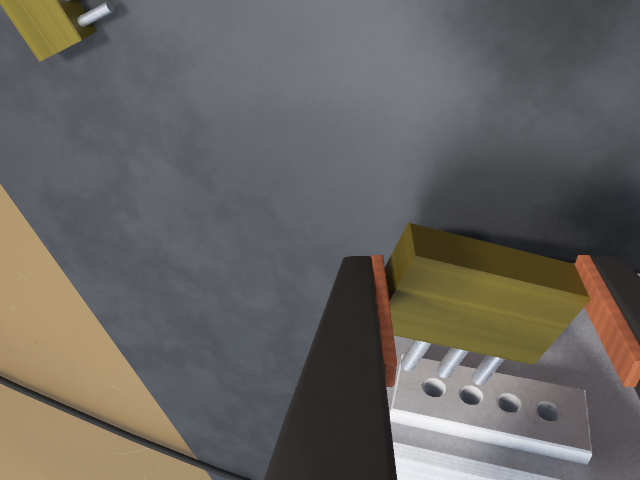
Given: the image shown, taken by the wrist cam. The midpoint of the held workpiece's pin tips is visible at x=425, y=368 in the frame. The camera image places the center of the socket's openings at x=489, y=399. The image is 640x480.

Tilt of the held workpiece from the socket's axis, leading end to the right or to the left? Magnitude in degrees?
17 degrees left
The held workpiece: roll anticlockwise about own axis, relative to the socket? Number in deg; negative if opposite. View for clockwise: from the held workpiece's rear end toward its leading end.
+15
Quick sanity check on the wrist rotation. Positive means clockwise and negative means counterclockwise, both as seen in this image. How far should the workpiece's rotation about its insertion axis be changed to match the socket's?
15°
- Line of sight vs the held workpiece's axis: 45 degrees
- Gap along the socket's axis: 9.2 mm
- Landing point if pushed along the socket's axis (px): x=420, y=397
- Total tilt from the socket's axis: 17 degrees
